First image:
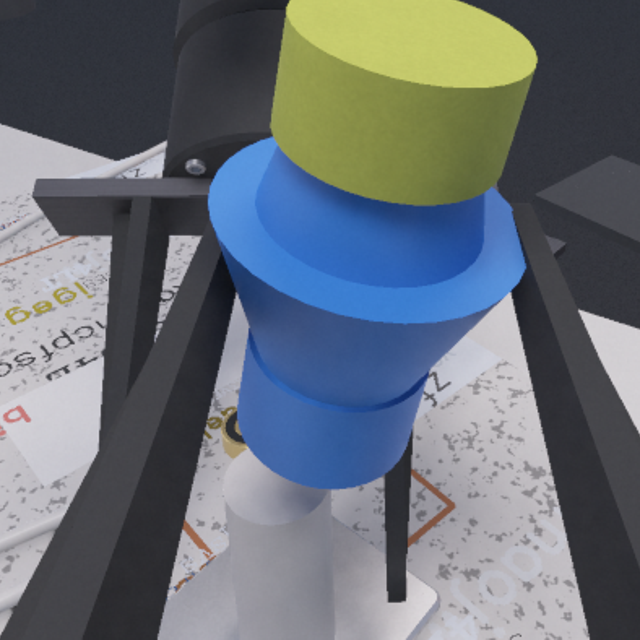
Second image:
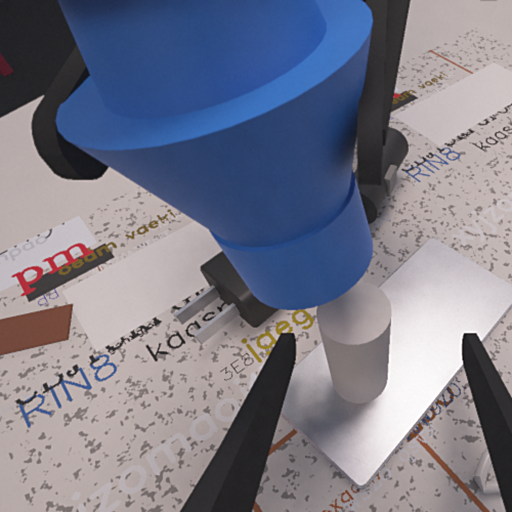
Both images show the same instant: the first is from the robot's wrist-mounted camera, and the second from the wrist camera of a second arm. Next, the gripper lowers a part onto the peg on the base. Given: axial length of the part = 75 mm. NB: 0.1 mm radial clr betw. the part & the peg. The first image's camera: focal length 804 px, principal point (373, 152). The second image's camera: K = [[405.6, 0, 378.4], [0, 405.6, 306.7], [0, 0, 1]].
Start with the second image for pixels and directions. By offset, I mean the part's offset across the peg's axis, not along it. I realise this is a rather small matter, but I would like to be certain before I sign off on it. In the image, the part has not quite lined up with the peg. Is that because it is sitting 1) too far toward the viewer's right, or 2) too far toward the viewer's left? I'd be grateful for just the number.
2

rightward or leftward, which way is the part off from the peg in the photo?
leftward

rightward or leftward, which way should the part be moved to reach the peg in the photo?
rightward

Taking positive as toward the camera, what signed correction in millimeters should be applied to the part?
+4.8 mm

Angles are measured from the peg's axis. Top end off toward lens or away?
away

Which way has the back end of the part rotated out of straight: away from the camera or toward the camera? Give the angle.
Away from the camera, 6.5°

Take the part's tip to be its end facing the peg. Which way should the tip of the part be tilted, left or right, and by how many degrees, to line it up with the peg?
Left, 9.7 degrees

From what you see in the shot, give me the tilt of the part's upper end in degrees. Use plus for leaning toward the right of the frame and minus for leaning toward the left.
-9.7°

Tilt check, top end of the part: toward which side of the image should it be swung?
Right
